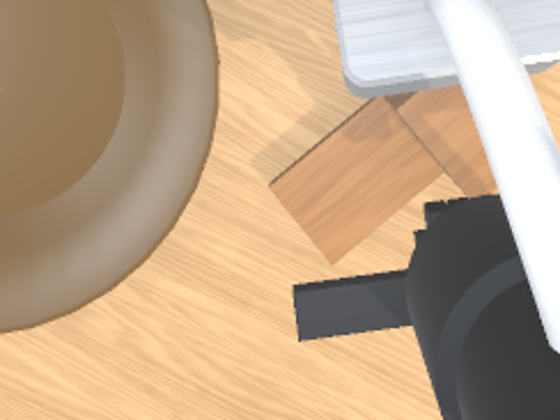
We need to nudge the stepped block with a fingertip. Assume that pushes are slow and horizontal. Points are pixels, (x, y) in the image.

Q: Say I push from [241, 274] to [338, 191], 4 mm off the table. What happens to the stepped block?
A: It slides along with almost no turn.
